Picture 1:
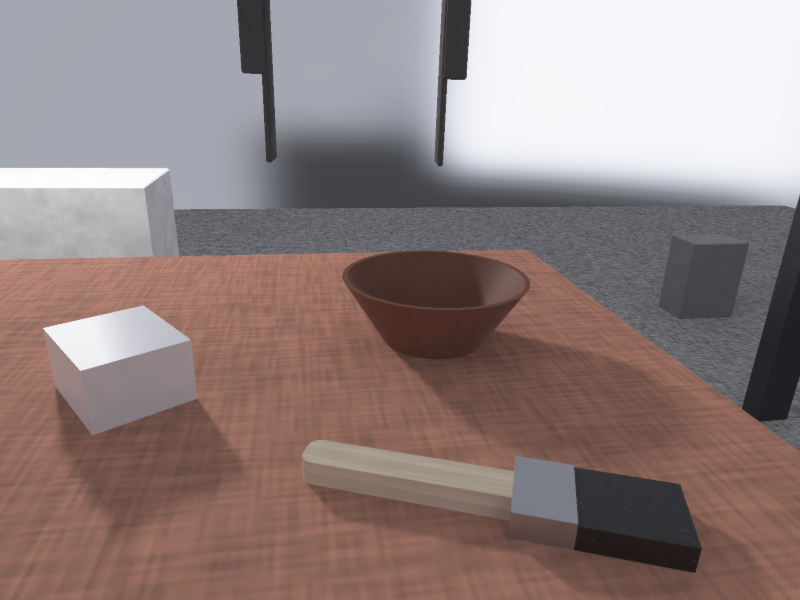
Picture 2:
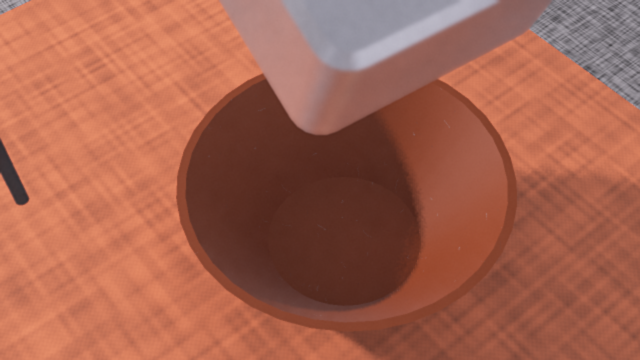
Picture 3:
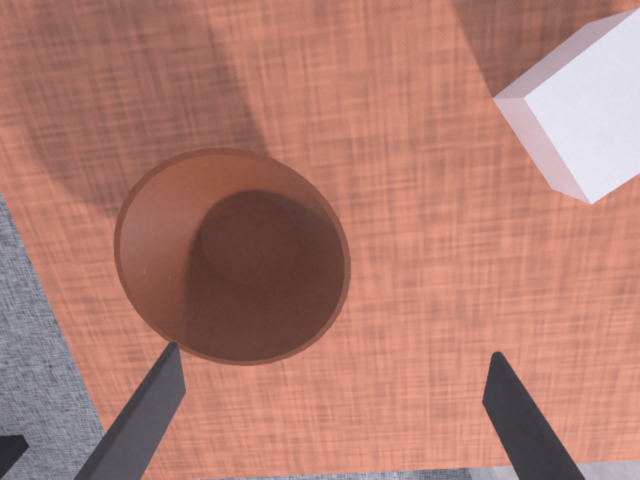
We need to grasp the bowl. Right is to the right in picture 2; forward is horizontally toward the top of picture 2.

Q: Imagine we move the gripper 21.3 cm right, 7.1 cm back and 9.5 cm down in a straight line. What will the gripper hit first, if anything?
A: Nothing
